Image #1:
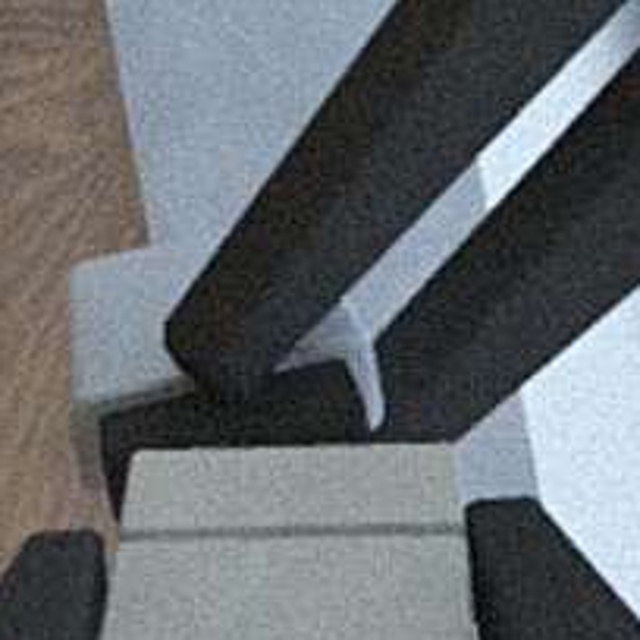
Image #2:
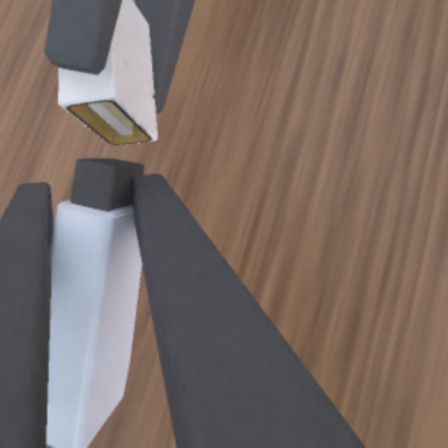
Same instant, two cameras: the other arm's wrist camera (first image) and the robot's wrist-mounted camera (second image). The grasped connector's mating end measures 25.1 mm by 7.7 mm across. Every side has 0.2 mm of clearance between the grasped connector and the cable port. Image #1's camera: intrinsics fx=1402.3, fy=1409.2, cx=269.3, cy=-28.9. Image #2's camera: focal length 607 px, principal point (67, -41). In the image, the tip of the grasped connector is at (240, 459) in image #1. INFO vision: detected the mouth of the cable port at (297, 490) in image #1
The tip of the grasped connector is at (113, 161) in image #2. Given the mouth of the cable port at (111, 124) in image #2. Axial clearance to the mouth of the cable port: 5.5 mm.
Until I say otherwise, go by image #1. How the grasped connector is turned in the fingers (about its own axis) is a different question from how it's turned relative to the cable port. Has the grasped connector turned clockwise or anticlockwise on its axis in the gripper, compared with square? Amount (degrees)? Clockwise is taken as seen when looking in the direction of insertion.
Anticlockwise, 18°
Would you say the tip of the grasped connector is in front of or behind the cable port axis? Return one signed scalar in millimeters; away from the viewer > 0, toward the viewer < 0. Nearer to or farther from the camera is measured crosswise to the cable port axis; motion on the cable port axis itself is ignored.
2.6
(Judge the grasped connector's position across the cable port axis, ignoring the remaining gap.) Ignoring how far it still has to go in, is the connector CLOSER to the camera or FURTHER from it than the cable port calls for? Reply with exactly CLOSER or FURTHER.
FURTHER
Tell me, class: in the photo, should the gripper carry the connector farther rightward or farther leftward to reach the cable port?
It should carry it farther rightward.
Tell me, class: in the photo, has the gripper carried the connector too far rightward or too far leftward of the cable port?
It has carried it too far leftward.
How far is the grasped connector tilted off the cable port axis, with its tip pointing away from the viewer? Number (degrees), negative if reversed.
-17
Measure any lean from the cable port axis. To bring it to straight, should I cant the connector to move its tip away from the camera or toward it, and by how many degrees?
Tip away from the camera, 17°
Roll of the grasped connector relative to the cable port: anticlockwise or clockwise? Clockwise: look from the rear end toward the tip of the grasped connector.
Clockwise
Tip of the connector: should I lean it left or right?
Left.
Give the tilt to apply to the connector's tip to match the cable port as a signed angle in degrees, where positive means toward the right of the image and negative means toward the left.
-11°
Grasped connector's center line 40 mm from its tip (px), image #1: (195, 288)
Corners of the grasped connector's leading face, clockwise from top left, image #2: (74, 158), (111, 158), (145, 164), (115, 166)
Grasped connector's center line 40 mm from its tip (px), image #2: (81, 389)
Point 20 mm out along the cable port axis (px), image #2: (116, 235)
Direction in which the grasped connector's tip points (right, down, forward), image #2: [0.16, -0.95, 0.25]
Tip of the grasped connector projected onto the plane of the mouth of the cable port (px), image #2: (112, 133)
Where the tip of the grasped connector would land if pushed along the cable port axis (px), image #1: (236, 507)
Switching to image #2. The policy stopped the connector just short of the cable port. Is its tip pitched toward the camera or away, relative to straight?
Its tip is pitched toward the camera.
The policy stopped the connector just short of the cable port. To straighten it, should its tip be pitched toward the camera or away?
Its tip should be pitched away from the camera.
